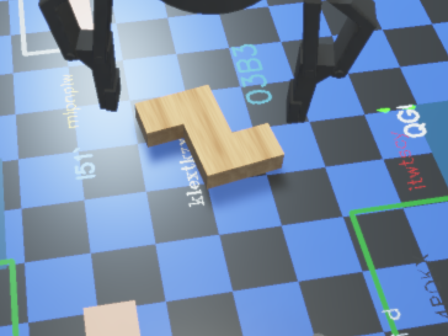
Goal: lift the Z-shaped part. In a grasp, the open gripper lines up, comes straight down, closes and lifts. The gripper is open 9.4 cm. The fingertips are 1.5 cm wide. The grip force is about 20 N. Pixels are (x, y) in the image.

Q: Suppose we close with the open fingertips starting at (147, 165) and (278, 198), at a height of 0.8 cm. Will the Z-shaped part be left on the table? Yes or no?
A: Yes
